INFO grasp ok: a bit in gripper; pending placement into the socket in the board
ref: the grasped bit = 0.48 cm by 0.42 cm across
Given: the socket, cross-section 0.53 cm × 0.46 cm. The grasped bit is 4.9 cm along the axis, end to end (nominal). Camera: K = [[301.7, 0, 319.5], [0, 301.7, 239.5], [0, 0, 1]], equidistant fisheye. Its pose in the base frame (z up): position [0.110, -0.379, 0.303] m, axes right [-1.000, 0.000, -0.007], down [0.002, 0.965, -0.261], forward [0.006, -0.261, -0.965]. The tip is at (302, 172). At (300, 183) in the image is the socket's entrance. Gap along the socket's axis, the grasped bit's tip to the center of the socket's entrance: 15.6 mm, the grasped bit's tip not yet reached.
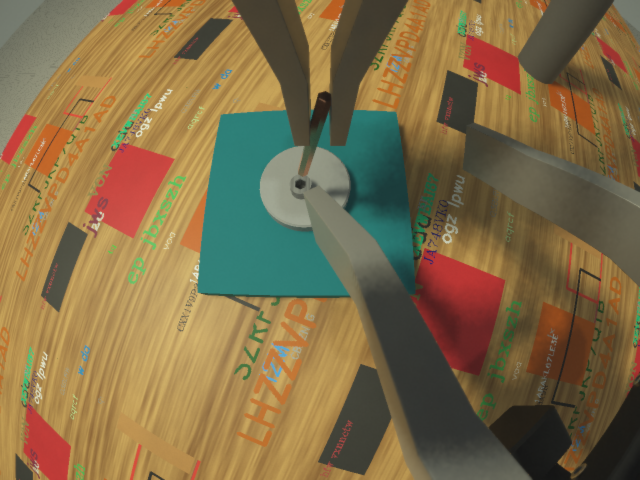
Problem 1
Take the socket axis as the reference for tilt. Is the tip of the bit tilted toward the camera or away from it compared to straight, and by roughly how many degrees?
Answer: Away from the camera, 2°
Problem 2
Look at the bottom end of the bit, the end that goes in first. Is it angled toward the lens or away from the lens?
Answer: away
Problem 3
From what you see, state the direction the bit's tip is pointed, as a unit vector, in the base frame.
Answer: [0.19, 0.00, -0.98]
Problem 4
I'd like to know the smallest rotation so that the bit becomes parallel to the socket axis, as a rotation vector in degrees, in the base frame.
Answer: [0, 11, 0]
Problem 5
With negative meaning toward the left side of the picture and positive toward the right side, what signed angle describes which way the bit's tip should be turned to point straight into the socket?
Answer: +11°
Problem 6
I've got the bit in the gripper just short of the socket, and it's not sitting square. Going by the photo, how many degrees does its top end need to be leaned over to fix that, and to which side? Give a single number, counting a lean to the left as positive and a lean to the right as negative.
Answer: 11°
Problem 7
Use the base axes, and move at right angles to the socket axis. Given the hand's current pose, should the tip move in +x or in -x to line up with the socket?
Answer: +x
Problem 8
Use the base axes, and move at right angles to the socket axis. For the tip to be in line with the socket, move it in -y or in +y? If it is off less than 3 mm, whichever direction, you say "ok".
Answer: ok
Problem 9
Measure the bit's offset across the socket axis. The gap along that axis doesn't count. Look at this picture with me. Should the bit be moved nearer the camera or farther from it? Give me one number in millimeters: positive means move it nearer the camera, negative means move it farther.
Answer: -2.3 mm
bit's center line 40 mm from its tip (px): (319, 115)
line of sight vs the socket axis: 26°
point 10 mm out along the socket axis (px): (298, 174)
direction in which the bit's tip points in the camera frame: [-0.18, 0.25, 0.95]
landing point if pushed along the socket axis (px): (304, 187)
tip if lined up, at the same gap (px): (298, 168)
